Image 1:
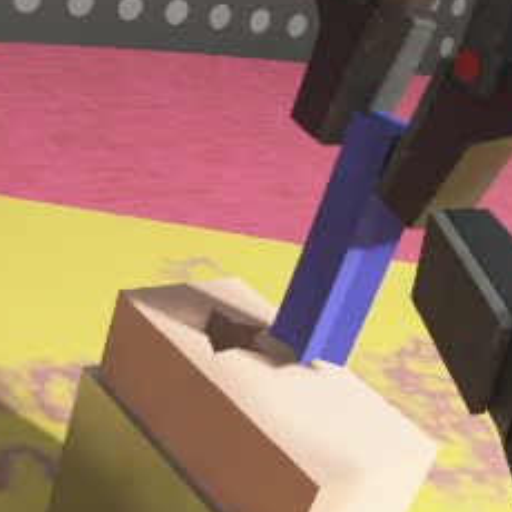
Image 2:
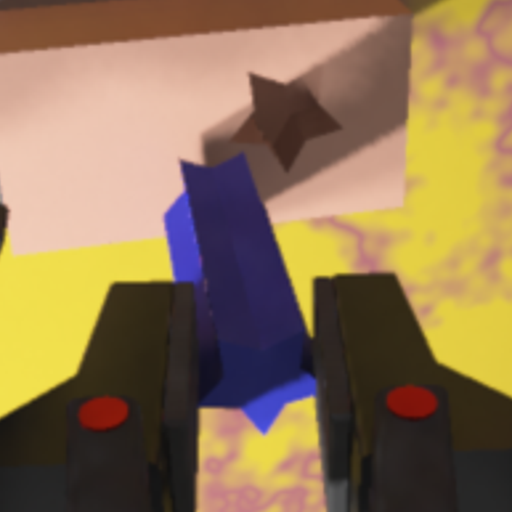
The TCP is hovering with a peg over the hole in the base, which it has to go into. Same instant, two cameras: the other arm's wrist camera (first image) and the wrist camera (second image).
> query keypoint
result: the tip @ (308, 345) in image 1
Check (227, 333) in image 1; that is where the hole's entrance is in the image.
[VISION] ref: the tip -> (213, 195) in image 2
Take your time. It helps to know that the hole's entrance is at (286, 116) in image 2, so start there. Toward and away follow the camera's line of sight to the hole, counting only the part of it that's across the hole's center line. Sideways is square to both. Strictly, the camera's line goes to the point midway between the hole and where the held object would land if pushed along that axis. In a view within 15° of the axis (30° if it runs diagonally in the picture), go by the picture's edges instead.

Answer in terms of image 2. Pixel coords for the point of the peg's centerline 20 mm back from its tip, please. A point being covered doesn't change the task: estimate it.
(231, 264)
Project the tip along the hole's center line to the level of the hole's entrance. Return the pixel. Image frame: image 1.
(302, 360)
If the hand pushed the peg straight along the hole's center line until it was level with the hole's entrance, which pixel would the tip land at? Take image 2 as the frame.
(209, 184)
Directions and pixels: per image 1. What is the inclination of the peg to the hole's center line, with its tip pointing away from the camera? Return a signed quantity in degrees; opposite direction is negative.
1
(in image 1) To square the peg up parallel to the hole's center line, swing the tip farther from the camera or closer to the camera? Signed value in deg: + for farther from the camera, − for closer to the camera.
-1
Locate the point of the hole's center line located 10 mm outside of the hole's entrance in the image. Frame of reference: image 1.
(242, 288)
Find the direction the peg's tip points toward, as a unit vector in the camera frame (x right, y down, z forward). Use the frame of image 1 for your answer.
[-0.22, 0.86, 0.46]
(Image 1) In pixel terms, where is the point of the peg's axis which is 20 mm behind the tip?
(346, 254)
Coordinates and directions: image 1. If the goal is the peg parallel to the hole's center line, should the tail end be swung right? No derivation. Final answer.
No
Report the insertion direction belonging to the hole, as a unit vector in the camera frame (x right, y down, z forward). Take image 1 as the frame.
[-0.18, 0.88, 0.43]
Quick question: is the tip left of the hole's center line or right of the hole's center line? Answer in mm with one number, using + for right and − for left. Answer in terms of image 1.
15.5
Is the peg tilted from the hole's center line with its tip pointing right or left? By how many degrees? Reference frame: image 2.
3 deg right
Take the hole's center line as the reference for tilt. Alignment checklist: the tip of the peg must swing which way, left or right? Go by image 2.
left
